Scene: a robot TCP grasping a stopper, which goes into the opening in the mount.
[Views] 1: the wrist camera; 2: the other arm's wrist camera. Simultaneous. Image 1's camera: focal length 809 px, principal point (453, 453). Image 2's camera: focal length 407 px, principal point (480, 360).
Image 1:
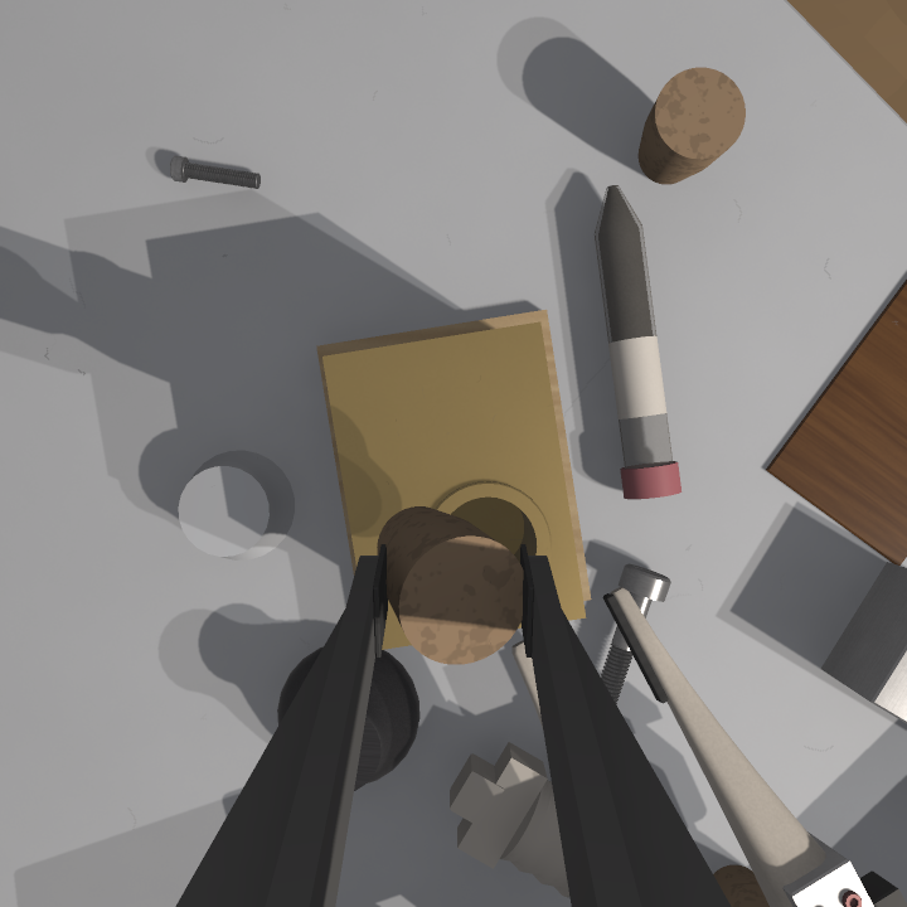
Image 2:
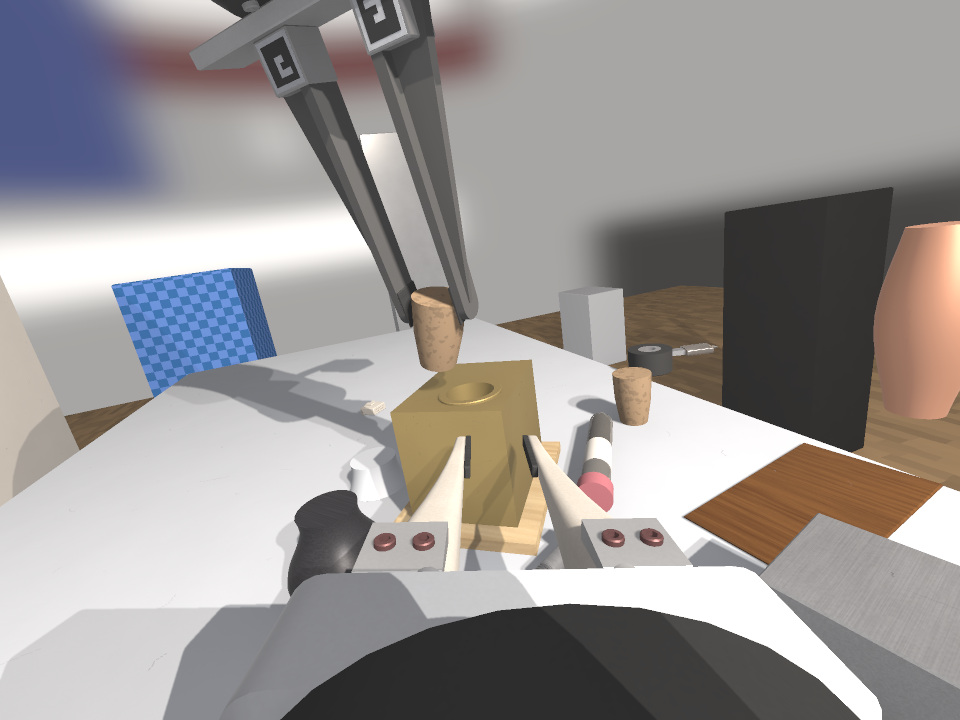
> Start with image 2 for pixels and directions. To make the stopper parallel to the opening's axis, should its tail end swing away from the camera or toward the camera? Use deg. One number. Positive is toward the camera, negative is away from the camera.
-17.0
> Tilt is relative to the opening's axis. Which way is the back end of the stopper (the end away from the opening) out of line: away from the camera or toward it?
Toward it
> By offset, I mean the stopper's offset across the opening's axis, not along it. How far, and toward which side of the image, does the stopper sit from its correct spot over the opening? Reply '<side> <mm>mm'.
left 13.0mm
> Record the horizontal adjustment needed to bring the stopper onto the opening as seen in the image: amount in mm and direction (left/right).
13.0 mm right
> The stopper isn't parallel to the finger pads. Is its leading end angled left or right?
Left
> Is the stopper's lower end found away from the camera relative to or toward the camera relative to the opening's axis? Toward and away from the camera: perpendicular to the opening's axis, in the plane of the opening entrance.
Away
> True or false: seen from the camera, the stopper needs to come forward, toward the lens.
True
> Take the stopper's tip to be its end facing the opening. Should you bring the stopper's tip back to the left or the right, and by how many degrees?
The right, 9.6°
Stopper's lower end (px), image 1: (416, 545)
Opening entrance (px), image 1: (487, 545)
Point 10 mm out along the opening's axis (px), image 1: (489, 552)
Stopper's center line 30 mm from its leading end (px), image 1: (456, 591)
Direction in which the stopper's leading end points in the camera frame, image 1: [-0.30, -0.19, 0.94]
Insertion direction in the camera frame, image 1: [0.00, -0.04, 1.00]
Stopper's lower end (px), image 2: (438, 361)
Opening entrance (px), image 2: (469, 390)
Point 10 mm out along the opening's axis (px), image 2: (466, 371)
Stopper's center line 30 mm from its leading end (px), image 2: (438, 307)
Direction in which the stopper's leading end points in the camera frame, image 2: [-0.06, 0.86, 0.51]
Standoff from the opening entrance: 14.3 mm
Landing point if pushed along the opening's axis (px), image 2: (443, 388)
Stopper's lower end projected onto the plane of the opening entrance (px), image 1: (419, 537)
